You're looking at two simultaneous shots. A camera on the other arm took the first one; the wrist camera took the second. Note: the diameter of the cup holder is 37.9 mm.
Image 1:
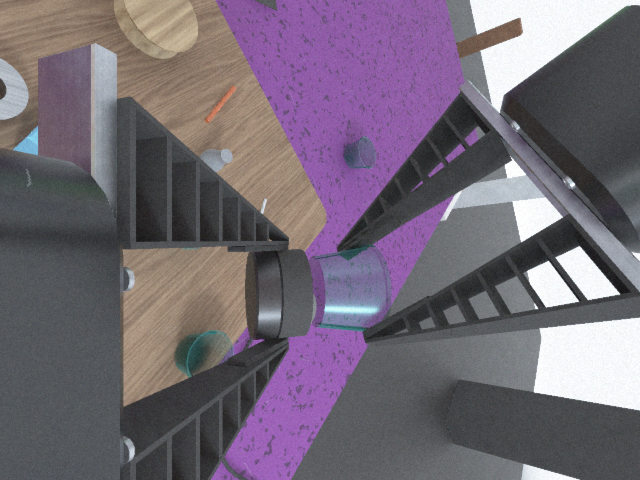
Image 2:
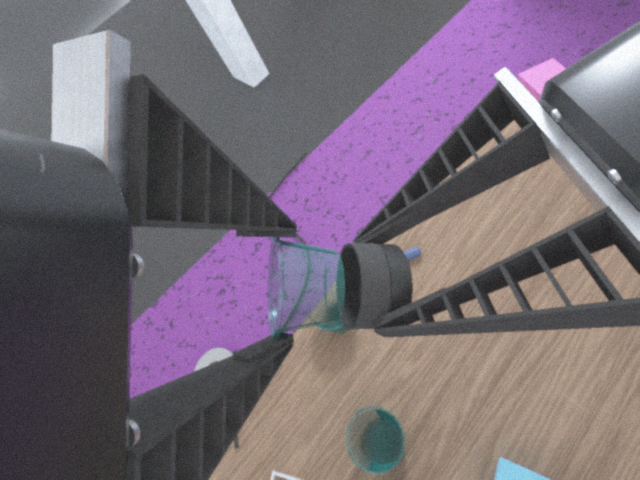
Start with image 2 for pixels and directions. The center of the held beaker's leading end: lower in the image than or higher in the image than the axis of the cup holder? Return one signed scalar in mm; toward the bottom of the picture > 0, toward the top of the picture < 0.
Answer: 0.0
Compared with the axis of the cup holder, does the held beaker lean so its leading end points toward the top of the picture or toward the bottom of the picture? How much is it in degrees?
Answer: 0°
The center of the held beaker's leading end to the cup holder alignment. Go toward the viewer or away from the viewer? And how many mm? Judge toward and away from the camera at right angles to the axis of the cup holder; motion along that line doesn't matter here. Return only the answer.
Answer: 0.0 mm
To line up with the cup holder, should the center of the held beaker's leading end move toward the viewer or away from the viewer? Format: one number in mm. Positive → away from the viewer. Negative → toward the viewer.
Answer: 0.0
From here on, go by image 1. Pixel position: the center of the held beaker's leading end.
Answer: [314, 291]
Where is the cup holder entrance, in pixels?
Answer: [300, 292]
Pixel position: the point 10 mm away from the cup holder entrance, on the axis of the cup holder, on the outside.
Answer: [320, 291]
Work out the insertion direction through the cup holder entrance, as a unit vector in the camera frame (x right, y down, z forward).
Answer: [-0.95, 0.00, -0.31]
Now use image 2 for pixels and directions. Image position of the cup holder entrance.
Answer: [347, 285]
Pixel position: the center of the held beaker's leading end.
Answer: [334, 285]
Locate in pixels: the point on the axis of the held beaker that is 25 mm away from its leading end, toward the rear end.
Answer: [281, 285]
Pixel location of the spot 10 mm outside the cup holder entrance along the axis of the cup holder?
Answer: [327, 285]
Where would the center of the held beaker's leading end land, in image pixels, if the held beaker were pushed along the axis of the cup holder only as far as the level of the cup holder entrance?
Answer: [347, 285]
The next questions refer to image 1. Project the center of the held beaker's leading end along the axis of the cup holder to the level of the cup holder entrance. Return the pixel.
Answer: [300, 292]
